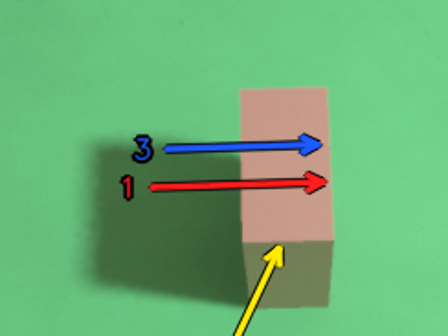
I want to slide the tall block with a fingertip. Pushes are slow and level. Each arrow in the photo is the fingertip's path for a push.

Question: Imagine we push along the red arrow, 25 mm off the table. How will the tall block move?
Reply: It slides, and turns clockwise by about 60° (seen from above).
